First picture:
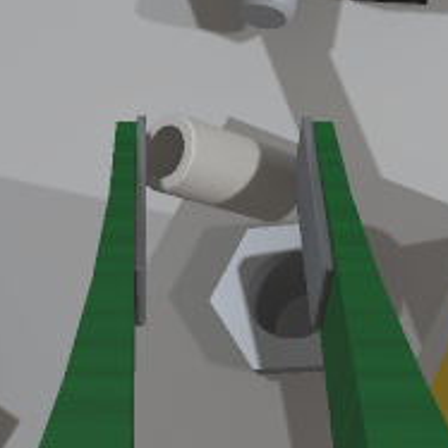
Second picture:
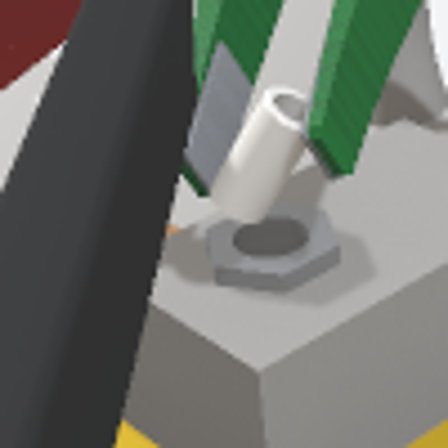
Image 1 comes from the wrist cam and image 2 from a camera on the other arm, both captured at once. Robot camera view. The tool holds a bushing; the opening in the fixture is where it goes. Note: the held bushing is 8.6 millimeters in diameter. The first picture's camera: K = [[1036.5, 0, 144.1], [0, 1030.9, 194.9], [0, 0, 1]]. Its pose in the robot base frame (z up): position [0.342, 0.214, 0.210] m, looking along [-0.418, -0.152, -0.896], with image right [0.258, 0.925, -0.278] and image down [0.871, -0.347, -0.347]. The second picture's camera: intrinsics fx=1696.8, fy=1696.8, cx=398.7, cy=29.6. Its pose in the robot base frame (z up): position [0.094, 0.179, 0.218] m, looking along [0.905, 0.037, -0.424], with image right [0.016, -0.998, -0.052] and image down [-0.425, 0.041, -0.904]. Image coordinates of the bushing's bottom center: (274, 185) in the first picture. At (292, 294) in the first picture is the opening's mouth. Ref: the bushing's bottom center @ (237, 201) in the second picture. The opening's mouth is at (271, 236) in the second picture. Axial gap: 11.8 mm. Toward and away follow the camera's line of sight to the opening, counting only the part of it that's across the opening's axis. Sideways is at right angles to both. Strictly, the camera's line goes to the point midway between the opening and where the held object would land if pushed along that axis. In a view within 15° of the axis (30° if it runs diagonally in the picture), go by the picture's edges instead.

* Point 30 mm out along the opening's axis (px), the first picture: (246, 213)
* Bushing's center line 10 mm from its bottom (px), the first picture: (214, 167)
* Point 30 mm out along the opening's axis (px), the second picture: (253, 51)
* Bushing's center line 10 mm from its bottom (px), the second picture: (269, 148)
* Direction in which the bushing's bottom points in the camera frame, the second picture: [-0.47, 0.75, 0.47]
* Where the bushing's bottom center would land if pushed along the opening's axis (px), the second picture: (245, 273)
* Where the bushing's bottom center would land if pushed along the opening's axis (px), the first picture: (290, 219)

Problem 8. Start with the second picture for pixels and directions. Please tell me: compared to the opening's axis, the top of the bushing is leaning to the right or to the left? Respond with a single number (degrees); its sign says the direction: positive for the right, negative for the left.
30

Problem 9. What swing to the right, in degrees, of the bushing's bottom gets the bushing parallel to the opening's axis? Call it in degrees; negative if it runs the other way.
30

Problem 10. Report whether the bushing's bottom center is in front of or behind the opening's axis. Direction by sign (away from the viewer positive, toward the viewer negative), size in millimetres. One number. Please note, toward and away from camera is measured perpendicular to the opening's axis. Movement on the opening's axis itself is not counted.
-8.9

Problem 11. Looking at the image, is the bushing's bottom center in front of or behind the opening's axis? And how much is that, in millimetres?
8.9 mm in front

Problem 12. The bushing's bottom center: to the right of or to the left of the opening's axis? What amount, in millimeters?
4.2 mm left

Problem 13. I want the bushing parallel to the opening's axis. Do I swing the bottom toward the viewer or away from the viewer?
Toward

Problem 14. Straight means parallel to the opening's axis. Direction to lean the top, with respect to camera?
Away from the camera.
